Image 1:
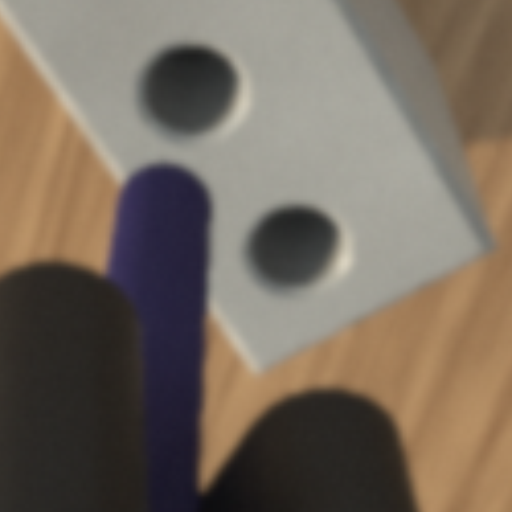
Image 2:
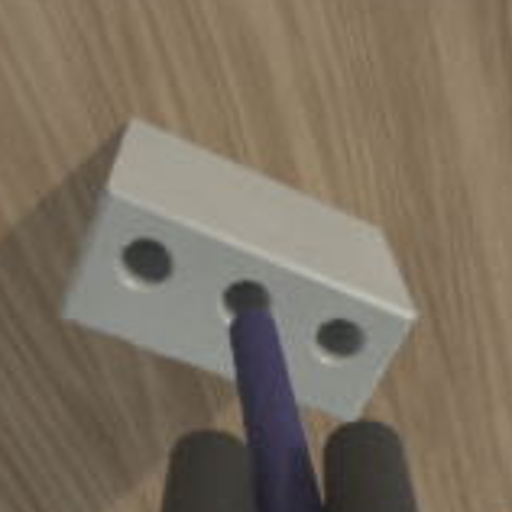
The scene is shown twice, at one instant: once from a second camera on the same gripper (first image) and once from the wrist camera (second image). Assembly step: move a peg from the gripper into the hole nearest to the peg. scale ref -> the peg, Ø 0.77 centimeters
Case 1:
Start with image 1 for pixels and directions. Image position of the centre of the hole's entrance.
(192, 93)
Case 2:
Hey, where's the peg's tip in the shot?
(164, 206)
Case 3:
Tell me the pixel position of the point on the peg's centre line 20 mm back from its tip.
(152, 322)
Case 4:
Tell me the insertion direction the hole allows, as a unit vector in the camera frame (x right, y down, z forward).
[-0.05, -0.48, 0.87]
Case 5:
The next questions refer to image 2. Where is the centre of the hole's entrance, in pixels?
(245, 304)
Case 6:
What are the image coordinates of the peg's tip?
(252, 330)
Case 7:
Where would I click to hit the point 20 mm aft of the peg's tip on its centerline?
(266, 396)
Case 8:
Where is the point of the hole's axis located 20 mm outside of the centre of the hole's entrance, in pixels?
(248, 358)
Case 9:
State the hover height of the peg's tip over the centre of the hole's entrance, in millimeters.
16.9
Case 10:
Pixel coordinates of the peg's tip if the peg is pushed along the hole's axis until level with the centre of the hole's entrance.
(249, 286)
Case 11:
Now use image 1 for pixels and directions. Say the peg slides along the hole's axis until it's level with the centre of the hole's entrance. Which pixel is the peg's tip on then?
(163, 119)
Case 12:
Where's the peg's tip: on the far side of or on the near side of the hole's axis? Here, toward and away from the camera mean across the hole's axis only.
Far side
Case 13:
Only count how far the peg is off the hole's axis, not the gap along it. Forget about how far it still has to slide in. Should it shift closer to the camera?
Yes
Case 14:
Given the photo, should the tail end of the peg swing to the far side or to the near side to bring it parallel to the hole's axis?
Far side
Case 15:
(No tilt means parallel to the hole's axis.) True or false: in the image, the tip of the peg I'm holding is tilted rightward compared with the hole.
True
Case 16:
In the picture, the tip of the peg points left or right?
right
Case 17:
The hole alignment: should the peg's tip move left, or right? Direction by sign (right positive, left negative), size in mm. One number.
2.7
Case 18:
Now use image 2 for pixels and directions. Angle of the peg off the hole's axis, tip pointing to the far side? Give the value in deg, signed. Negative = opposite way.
-1
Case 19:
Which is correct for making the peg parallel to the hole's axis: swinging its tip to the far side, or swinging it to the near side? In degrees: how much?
1 deg to the far side
